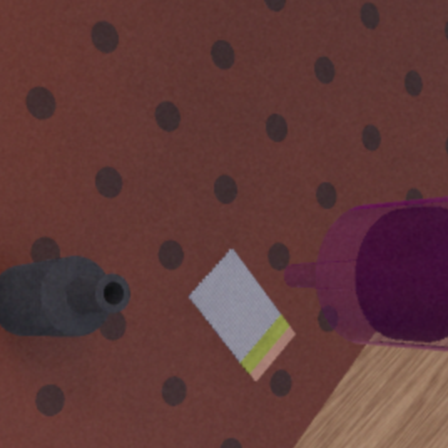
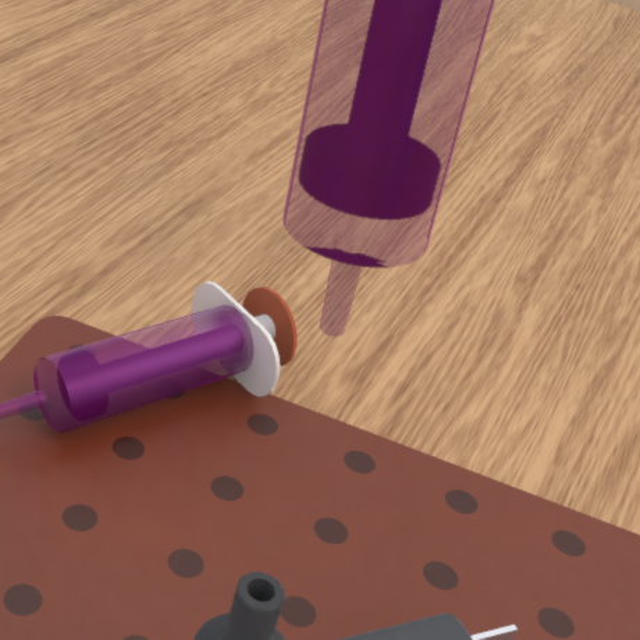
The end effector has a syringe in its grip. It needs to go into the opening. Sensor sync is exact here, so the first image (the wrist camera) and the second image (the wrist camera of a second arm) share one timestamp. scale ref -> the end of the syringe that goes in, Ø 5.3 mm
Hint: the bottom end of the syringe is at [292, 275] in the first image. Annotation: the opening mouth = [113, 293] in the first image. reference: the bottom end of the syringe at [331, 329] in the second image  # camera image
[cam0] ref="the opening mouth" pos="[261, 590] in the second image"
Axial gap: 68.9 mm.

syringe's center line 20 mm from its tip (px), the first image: [369, 275]
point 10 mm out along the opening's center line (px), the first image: [133, 291]
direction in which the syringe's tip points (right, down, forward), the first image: [-0.50, -0.09, 0.86]
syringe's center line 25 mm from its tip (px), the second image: [361, 200]
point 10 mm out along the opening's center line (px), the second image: [270, 557]
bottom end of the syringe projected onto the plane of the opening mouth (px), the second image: [258, 593]
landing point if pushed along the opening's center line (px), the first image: [117, 290]

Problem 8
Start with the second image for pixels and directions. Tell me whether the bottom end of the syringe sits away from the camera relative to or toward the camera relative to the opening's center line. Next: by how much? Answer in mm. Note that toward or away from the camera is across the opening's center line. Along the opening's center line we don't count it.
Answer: 1.3 mm toward

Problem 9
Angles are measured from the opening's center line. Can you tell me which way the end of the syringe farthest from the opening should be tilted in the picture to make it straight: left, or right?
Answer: Right

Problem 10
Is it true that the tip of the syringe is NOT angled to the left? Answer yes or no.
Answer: yes

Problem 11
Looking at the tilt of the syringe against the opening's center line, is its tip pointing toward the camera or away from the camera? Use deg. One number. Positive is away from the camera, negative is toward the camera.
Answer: -2.1

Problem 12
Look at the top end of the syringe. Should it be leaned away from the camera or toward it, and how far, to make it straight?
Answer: Toward the camera, 2.1 degrees

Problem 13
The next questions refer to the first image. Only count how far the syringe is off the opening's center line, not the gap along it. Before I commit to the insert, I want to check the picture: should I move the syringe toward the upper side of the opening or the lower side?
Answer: Move it toward the lower side in the picture.

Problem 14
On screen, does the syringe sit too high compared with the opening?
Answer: Yes
